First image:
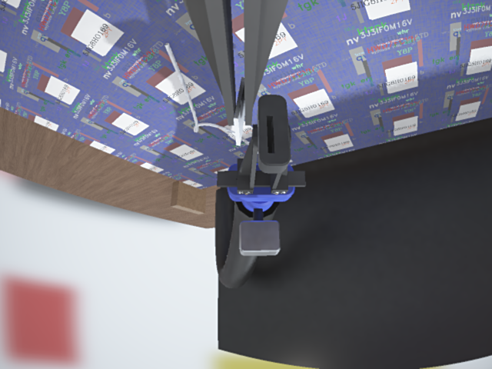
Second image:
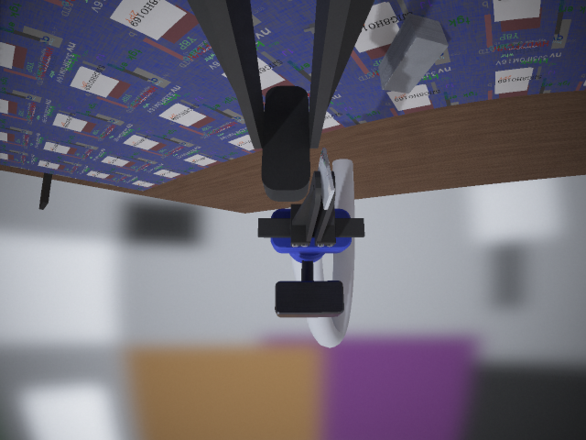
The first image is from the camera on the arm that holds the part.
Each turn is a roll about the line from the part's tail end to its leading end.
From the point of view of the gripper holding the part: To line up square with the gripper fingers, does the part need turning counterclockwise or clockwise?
Counterclockwise
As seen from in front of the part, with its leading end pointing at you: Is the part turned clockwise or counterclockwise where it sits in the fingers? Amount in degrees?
8° counterclockwise
